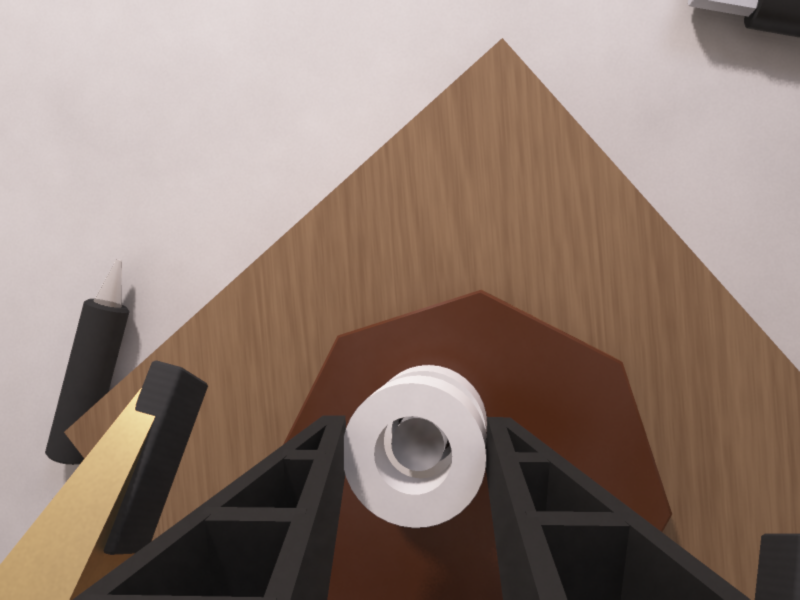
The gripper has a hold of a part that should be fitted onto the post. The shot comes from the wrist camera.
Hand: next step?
It's lined up and straight, so push it straight on.
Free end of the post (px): (417, 444)
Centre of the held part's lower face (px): (419, 442)
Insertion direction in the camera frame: [0.15, -0.02, 0.99]
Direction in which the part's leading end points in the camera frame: [0.15, -0.02, 0.99]
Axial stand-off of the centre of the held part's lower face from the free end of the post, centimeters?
Can't tell exactly when looking along the axis: about 0 to 0.3 cm. A look from the side would help.
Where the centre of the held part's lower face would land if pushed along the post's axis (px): (420, 441)
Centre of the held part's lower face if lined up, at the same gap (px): (416, 445)
